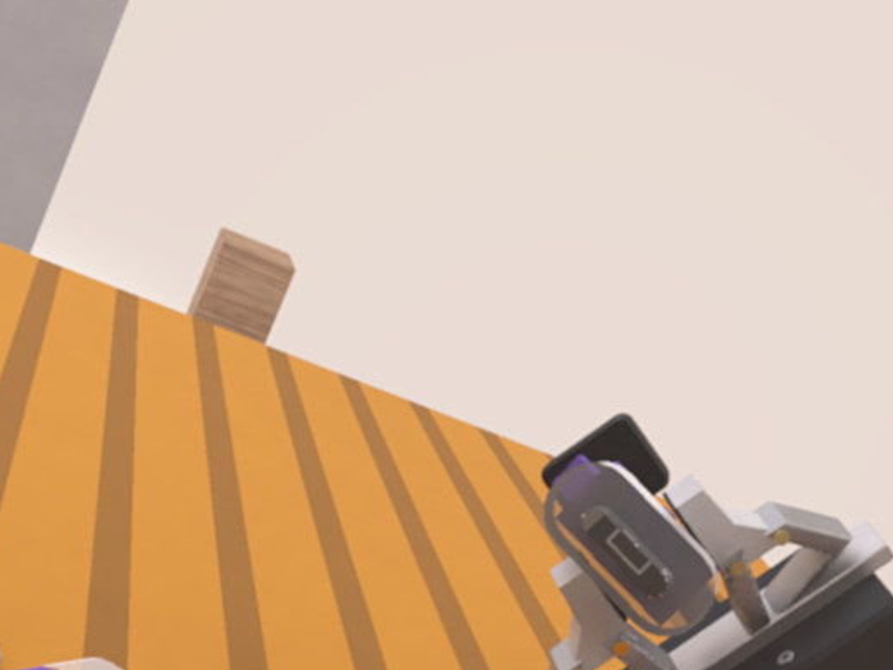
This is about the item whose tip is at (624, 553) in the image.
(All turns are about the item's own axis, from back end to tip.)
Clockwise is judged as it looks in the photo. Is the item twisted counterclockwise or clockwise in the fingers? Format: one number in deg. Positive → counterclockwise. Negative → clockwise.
9.7

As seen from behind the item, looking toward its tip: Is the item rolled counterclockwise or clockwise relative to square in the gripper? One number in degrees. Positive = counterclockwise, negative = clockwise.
-9.7

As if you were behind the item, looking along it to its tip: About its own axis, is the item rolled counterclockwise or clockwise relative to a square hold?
Clockwise

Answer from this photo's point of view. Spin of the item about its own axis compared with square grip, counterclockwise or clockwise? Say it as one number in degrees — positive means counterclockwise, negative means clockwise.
9.7
